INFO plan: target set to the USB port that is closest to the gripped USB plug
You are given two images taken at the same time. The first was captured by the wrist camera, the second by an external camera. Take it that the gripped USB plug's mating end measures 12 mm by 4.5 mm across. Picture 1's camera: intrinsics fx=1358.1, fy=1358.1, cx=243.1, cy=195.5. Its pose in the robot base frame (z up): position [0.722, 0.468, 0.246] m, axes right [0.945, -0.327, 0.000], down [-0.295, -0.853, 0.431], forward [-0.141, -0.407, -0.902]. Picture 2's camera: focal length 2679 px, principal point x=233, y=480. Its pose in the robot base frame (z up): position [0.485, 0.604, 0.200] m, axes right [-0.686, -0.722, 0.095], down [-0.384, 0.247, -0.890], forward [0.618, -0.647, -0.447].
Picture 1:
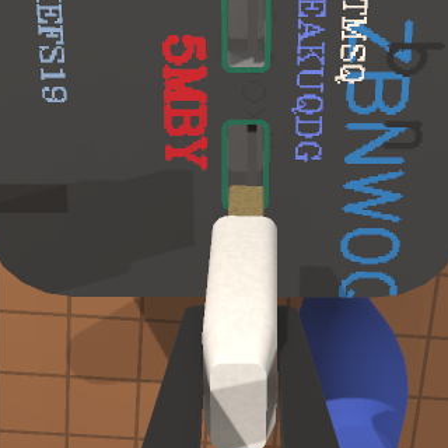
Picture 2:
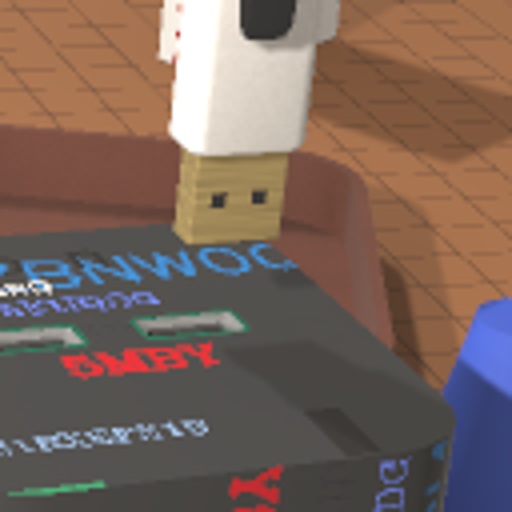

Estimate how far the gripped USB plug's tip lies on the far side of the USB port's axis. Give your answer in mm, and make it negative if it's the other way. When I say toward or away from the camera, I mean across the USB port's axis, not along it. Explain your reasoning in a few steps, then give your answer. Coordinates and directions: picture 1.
Picture 1: tip at x=246, y=225, USB port at x=245, y=165
Picture 2: tip at x=226, y=235, USB port at x=190, y=324
Let g be the gap along the axis, d the offset away from picture 1's camera, and s the offset to the right in picture 1
s ≈ 0.1 mm
In picture 1 it looks 8.0 mm out along the axis: 0.41 g + 0.91 d = 8.0
In picture 2 it looks 11.0 mm out along the axis: 0.92 g + 0.17 d + 0.36 s = 11.0
Solving: g = 11.2 mm, d = 3.7 mm
So: 3.7

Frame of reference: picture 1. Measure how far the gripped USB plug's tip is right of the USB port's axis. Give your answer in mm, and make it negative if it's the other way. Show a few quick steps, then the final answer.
Tip at x=246, y=225, USB port at x=245, y=165
Gap along the axis ≈ 11.2 mm
Pushed straight in, it lands at x=246, y=189
Its miss has a component of 1.0 px right
Scale that way ≈ 7.06 px/mm
Offset = 1.0 / 7.06 = 0.1 mm
So: 0.1

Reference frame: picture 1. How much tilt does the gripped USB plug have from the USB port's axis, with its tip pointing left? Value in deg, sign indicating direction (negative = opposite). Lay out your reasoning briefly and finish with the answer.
Tip at x=246, y=225
30 mm back along its center line: x=241, y=343
If it were straight, that would be at x=247, y=343
The difference has a component of 6.1 px left
At about 8.71 px/mm, that's 6.1 / 8.71 = 0.7 mm
Its rear end leans asin(0.7 / 30) = 1° that way, so its tip points right
So: -1

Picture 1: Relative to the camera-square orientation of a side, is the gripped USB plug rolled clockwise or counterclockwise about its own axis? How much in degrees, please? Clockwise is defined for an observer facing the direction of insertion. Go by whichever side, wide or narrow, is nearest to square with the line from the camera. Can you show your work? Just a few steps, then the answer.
Across its tip, its midline runs from x=230, y=225 to x=263, y=225
Square to the camera, that would run from x=230, y=224 to x=263, y=226
So it's rolled about 2° counterclockwise
So: Counterclockwise, 2 degrees
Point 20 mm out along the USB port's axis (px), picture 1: x=245, y=230
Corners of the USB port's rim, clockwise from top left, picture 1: x=227, y=124, x=264, y=124, x=263, y=206, x=227, y=206
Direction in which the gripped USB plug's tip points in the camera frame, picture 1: [0.02, -0.43, 0.90]
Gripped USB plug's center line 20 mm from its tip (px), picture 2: x=244, y=77
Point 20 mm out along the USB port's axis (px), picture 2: x=205, y=169
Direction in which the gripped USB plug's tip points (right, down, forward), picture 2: [-0.11, 0.88, 0.46]
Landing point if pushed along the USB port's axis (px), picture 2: x=217, y=321
